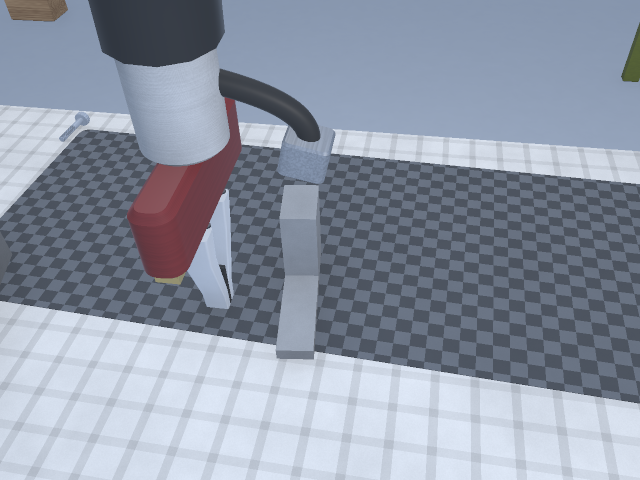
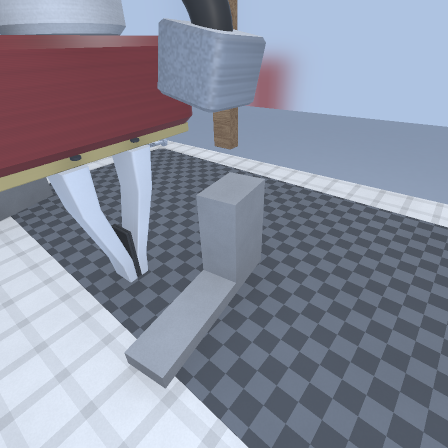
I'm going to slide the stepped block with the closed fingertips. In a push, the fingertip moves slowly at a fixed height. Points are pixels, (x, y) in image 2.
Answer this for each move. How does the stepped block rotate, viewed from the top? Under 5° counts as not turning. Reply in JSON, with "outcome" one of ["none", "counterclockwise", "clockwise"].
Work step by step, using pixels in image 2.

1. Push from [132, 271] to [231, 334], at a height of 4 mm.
Center of mass: [224, 248]
Looking along the push, its line passes 36 mm right of the center of mass.
Pushing on the right turns it counterclockwise.
Answer: {"outcome": "counterclockwise"}
